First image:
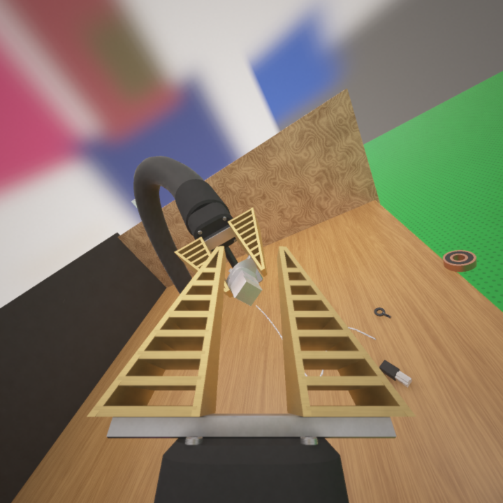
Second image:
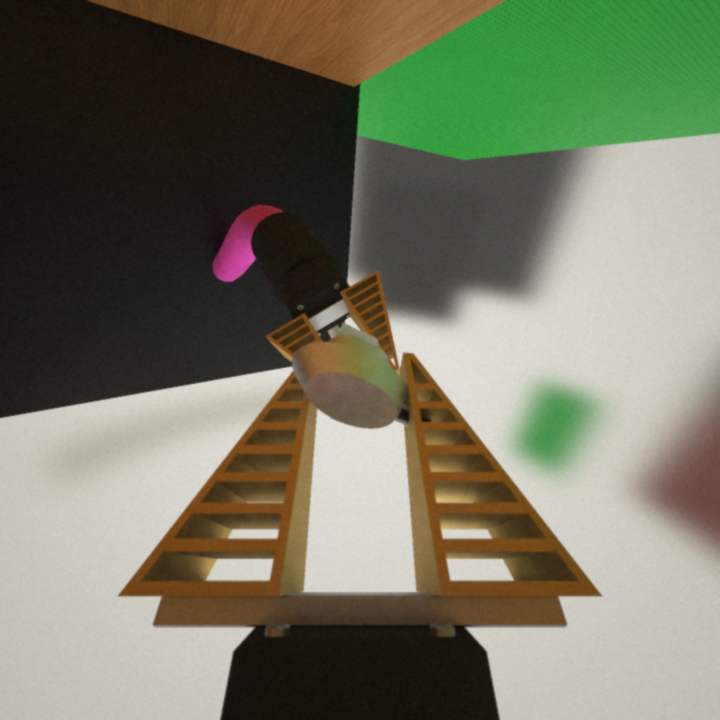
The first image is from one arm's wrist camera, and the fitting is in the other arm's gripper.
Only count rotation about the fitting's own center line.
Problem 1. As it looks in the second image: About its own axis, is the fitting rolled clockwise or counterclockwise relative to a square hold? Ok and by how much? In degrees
27.2° clockwise

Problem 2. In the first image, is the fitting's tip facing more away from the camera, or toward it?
toward
